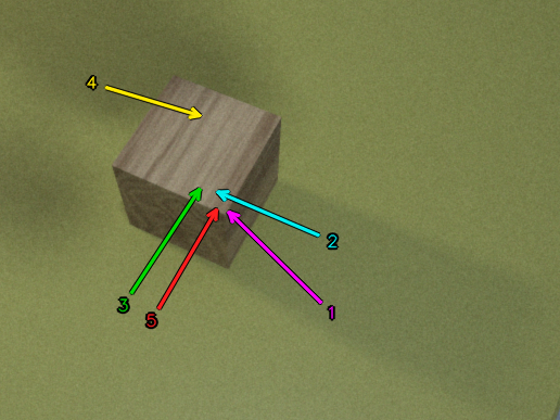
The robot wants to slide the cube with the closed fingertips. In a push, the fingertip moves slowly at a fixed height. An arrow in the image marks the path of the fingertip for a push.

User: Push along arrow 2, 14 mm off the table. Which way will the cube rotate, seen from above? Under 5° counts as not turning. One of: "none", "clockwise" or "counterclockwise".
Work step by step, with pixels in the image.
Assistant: The push goes from [318, 235] to [218, 192].
In the image, it goes mostly left.
The center of mass is at [201, 173]. Projected to the push's height, it's at [202, 185].
The push's line passes through the center of mass.
Pushing left, through the center of mass, slides it with almost no turn.
Answer: none
